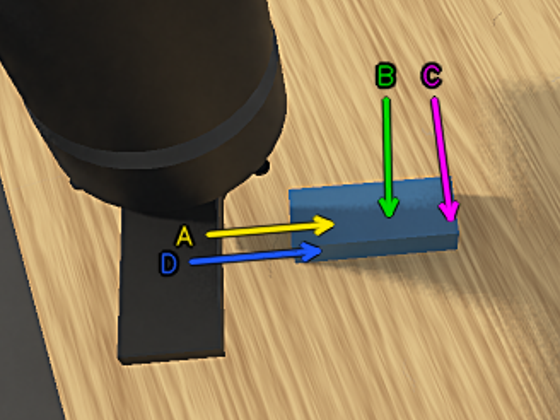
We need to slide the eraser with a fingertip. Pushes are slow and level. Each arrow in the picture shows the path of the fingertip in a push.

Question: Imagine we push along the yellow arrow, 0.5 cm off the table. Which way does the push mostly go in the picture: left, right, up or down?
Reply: right

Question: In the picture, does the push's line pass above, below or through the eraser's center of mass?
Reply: Through it

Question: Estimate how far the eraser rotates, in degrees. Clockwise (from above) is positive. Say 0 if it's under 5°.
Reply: 0
